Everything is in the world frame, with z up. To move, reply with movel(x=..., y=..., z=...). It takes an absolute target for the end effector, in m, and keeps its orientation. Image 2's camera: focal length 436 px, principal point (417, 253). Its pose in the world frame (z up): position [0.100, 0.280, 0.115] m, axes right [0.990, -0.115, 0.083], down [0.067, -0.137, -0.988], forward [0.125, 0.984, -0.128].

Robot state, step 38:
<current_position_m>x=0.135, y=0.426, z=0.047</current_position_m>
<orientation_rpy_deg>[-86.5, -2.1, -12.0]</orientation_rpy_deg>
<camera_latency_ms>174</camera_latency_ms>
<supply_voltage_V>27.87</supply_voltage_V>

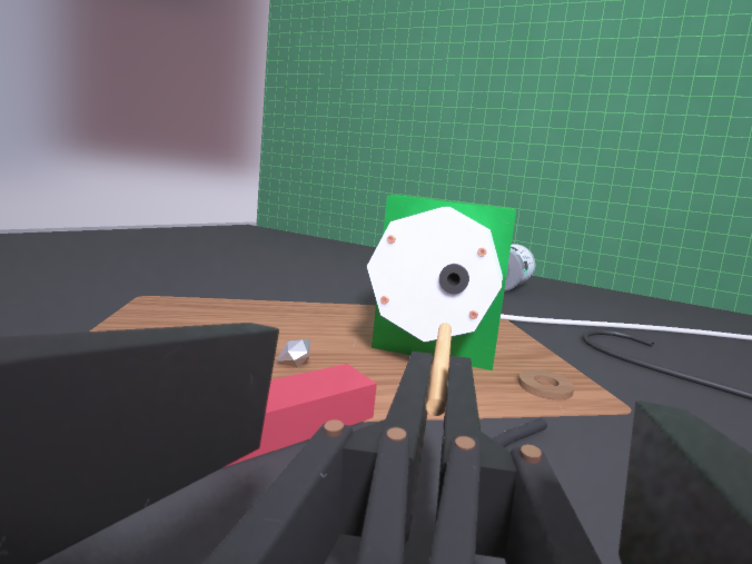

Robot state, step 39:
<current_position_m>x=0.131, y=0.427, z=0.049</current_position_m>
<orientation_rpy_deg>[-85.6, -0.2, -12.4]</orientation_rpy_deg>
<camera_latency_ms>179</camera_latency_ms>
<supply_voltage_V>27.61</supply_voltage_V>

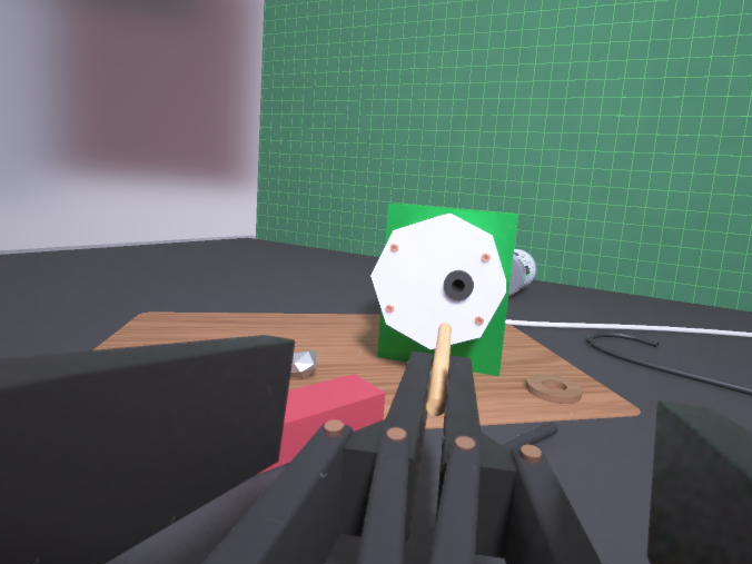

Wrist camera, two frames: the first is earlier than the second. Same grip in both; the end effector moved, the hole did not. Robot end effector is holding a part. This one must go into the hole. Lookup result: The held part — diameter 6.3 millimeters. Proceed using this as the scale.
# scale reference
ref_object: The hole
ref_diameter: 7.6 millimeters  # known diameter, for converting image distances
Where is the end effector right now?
x=0.131, y=0.427, z=0.049

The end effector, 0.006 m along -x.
movel(x=0.125, y=0.427, z=0.049)

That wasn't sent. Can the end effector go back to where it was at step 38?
movel(x=0.135, y=0.426, z=0.047)

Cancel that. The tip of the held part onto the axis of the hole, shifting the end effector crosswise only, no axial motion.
movel(x=0.131, y=0.427, z=0.062)
